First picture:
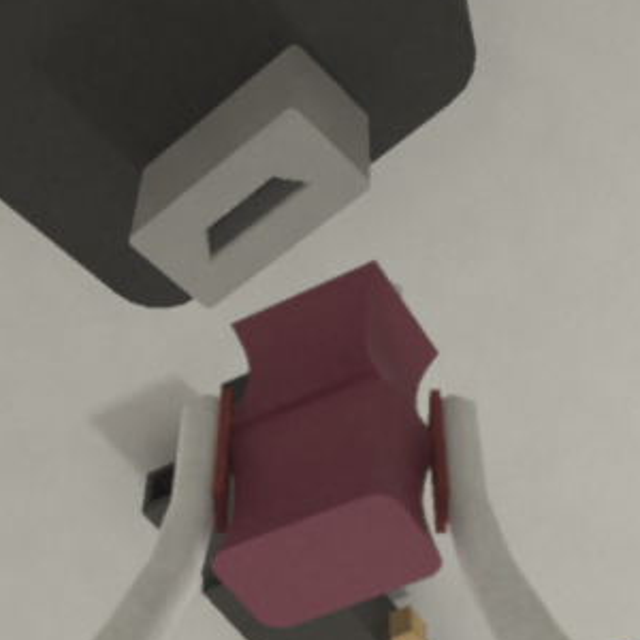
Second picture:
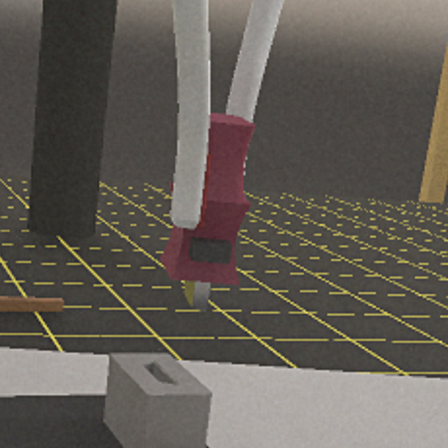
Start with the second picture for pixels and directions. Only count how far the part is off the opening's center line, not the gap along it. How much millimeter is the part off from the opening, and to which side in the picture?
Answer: 7 mm to the right
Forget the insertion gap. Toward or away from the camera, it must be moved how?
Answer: Toward the camera
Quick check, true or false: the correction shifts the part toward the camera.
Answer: True
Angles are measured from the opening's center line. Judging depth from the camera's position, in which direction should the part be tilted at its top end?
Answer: Away from the camera's position
